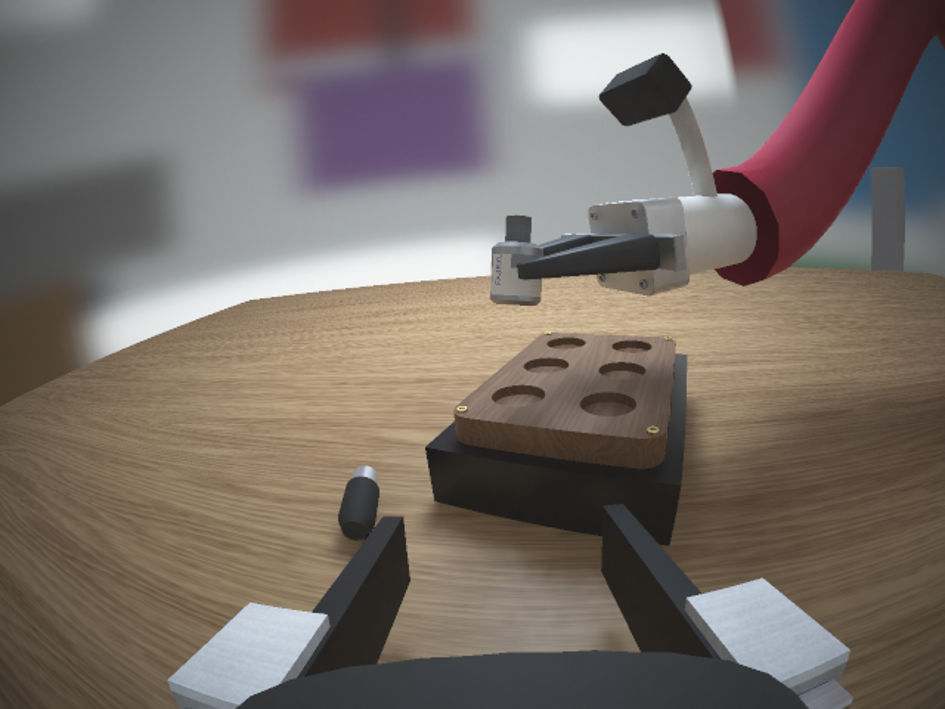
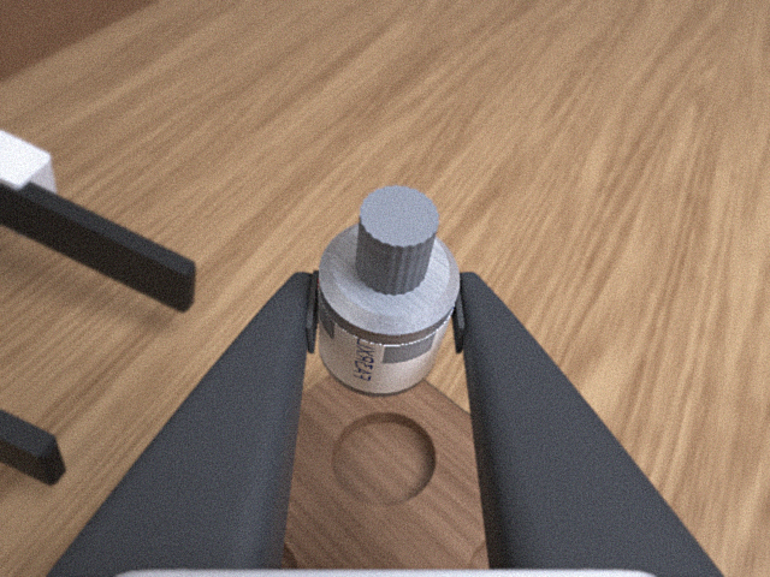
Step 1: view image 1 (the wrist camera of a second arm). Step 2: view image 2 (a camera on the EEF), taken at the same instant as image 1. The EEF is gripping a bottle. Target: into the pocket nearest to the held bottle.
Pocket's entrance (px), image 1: (518, 395)
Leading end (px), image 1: (515, 304)
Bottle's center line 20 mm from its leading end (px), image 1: (517, 258)
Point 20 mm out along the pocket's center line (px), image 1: (515, 354)
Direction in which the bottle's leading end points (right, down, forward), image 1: [-0.04, 0.99, 0.14]
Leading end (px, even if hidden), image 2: (377, 347)
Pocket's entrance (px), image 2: (383, 456)
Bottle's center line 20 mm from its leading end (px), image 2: (387, 288)
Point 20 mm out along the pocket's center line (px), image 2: (381, 409)
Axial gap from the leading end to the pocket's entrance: 42.8 mm
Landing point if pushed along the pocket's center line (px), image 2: (382, 461)
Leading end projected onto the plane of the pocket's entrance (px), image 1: (521, 394)
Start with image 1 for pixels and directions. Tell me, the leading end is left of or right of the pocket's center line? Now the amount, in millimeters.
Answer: Right, 1.3 mm
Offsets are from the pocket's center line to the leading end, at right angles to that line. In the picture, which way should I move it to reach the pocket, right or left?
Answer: left
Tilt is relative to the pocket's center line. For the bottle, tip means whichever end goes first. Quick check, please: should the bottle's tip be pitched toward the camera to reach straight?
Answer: No
